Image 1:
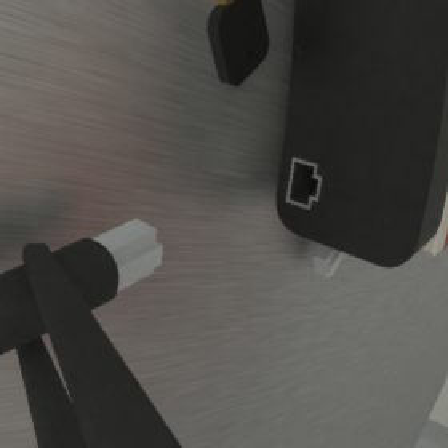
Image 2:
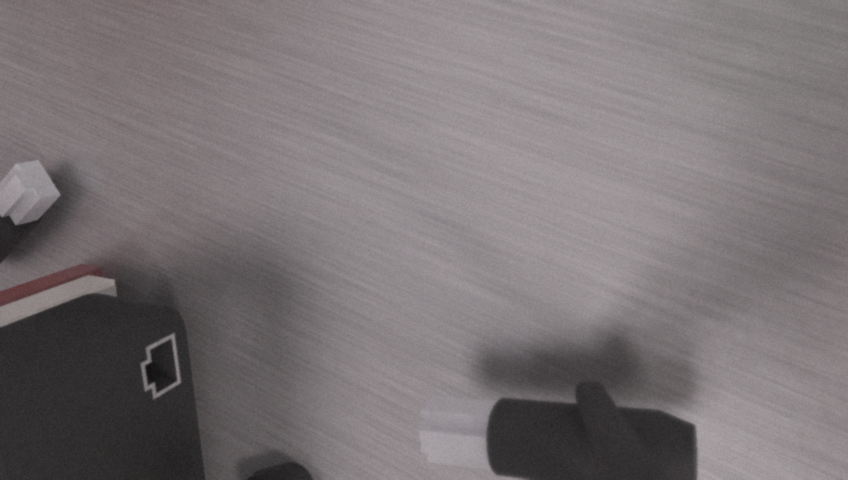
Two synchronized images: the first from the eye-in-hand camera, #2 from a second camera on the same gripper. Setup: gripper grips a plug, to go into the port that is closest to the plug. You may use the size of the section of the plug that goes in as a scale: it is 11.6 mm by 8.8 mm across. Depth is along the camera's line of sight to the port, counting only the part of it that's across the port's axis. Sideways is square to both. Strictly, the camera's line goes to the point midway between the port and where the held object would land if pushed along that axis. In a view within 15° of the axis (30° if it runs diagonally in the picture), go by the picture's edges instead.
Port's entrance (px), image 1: [301, 183]
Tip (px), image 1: [145, 245]
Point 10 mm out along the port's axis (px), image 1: [286, 189]
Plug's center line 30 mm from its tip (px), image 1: [43, 295]
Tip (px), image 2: [430, 428]
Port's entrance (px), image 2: [163, 365]
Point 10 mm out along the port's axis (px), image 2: [193, 372]
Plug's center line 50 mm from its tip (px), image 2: [686, 455]
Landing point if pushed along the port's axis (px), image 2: [162, 364]
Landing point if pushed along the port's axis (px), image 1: [302, 185]

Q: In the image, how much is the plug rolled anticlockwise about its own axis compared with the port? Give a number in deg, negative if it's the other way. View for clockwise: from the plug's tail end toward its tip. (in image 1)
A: -2

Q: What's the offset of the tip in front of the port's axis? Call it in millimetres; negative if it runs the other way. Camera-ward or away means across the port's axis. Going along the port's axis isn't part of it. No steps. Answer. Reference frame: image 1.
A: 0

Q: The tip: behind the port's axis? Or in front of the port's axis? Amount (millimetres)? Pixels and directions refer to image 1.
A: 0 mm

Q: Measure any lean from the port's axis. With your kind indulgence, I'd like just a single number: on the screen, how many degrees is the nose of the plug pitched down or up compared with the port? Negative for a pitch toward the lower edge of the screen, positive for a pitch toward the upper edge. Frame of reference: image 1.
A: +6°

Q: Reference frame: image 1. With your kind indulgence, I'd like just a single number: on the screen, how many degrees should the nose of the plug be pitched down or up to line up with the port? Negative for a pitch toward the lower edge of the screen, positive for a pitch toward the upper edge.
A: -6°

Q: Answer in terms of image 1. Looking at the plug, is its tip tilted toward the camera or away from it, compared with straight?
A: toward

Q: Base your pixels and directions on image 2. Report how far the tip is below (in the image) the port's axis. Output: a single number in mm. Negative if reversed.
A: 0
